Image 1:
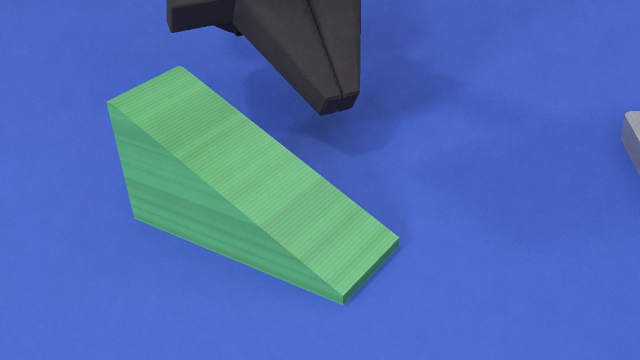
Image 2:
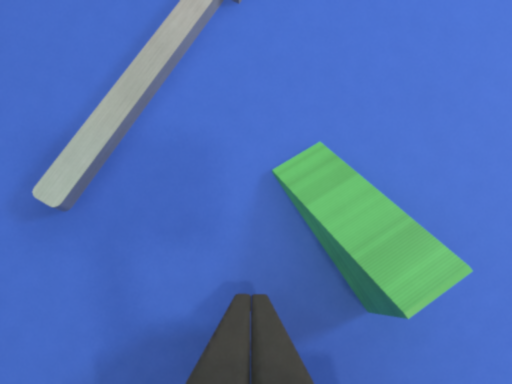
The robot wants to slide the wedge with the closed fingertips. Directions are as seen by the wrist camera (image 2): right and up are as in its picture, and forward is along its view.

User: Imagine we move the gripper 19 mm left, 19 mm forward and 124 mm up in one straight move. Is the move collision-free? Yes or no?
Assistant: Yes

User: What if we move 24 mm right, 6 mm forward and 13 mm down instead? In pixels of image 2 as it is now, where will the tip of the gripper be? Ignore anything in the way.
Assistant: [312, 331]
